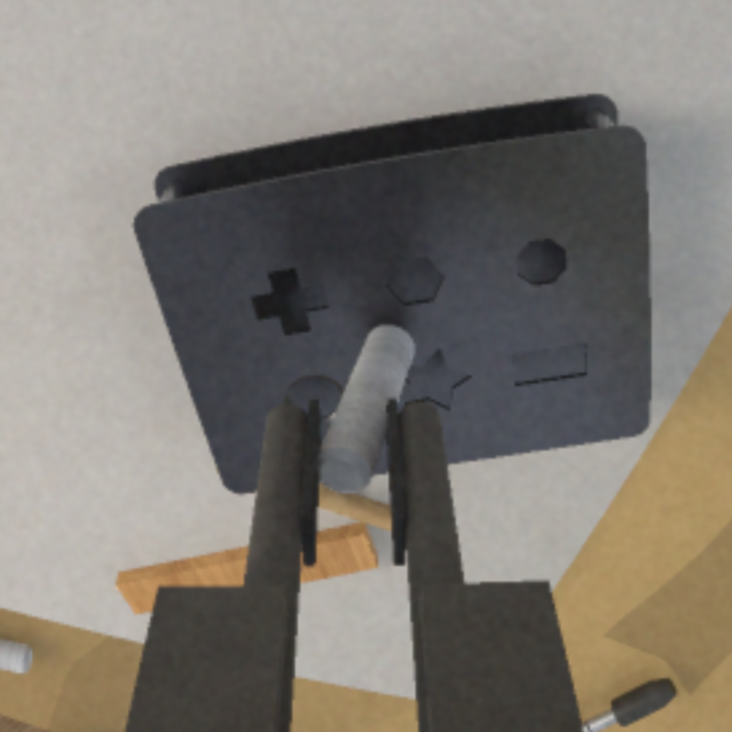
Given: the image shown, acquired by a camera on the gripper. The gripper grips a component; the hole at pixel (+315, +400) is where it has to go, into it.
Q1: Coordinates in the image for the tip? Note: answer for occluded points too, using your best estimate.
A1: [391, 342]
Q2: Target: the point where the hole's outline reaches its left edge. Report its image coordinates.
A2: [289, 400]
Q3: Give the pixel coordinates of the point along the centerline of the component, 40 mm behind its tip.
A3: [351, 448]
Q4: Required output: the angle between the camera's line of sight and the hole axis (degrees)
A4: 35°
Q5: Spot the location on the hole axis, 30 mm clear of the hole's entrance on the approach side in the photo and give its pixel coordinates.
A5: [310, 479]
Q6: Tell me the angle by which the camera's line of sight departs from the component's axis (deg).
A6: 34°
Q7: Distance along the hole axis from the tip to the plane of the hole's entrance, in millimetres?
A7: 3.3 mm
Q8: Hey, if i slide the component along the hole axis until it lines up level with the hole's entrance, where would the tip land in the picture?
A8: [391, 335]
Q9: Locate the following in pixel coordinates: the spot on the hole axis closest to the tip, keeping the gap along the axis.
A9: [314, 408]
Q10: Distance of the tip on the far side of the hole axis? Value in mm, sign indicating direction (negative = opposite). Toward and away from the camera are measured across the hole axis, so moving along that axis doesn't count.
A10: -18.7
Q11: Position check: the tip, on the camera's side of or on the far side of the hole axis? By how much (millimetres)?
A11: camera's side, 18.7 mm
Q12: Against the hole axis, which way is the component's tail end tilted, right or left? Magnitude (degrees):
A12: left, 13°
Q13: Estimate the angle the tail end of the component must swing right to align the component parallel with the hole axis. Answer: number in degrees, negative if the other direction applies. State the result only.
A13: 13
